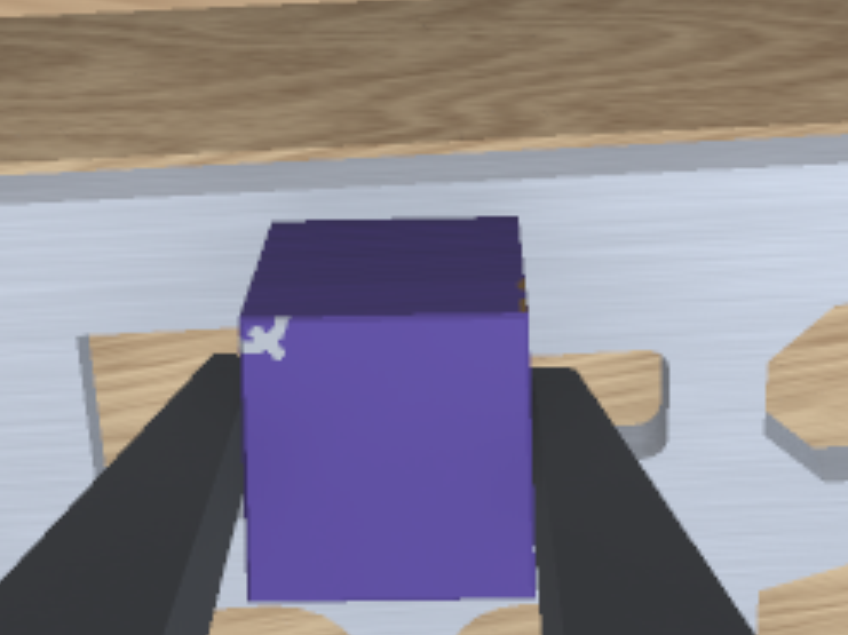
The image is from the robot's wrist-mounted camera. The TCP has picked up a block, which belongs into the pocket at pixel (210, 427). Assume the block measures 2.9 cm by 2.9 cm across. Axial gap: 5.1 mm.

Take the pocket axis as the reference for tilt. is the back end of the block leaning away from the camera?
no
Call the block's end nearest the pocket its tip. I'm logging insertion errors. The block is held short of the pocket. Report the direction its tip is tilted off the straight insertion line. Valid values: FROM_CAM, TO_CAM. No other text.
FROM_CAM
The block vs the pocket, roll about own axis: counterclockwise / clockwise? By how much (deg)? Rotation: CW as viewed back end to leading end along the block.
0°
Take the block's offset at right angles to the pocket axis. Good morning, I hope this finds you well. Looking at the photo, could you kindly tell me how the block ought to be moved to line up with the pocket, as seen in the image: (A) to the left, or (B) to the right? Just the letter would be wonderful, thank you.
A
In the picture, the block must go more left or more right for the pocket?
More left
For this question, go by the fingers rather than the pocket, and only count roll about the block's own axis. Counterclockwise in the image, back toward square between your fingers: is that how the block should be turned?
No
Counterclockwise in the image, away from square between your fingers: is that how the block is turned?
Yes
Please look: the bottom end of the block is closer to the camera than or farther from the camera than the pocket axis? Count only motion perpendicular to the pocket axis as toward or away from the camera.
closer
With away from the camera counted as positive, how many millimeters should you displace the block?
18.9 mm
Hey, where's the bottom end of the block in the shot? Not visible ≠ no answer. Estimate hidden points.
x=398, y=338
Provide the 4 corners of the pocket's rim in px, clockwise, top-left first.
x=76, y=335, x=324, y=323, x=337, y=515, x=101, y=527
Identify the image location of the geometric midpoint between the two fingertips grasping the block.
x=393, y=400
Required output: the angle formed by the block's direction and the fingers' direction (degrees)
0°
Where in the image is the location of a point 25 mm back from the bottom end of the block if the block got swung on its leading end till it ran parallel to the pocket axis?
x=402, y=507
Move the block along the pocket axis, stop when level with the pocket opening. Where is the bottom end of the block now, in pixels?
x=397, y=309
